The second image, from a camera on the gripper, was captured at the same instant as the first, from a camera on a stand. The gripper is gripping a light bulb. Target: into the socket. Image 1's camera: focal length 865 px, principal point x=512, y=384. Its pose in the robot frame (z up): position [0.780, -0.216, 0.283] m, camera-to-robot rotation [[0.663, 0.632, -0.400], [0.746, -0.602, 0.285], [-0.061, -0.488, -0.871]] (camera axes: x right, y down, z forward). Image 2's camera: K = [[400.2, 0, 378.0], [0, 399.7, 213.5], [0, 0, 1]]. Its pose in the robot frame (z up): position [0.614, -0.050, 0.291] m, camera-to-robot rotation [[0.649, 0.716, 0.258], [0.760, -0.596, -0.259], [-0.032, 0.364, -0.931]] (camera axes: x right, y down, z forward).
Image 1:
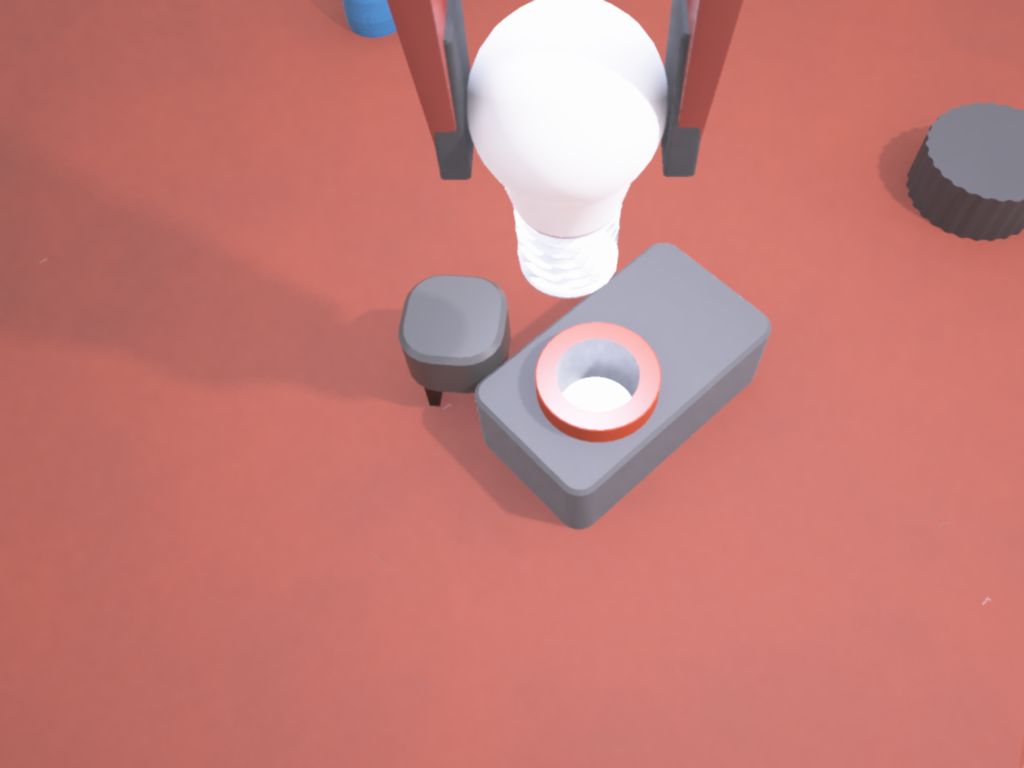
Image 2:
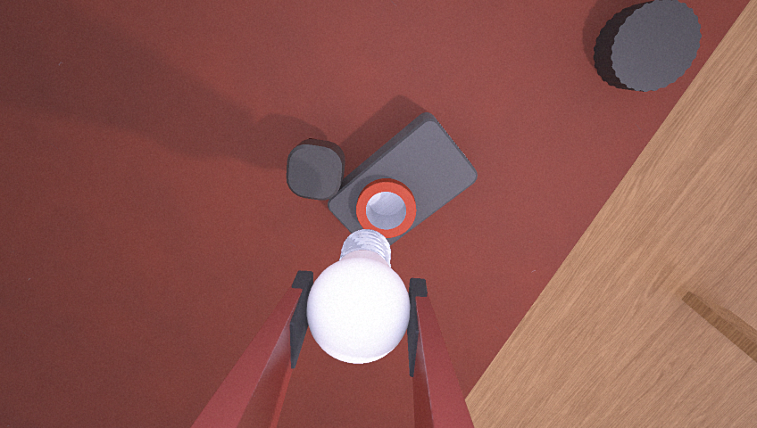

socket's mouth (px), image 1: x=597, y=374
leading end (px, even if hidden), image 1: x=567, y=260
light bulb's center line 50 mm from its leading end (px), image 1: x=566, y=116
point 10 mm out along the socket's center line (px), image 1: x=598, y=358
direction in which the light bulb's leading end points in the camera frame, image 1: [0.06, 0.49, 0.87]
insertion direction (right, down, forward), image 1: [0.06, 0.49, 0.87]
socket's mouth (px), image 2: x=386, y=210
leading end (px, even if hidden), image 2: x=366, y=249
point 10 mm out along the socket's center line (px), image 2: x=385, y=216
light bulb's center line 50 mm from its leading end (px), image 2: x=359, y=304
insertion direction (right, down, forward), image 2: [0.03, -0.36, 0.93]
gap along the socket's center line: 59.7 mm
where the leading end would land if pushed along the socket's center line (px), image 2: x=371, y=210
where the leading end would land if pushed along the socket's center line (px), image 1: x=568, y=374

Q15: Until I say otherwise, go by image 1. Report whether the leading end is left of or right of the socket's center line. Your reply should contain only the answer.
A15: left

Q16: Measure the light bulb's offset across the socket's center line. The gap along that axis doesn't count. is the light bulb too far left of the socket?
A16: yes
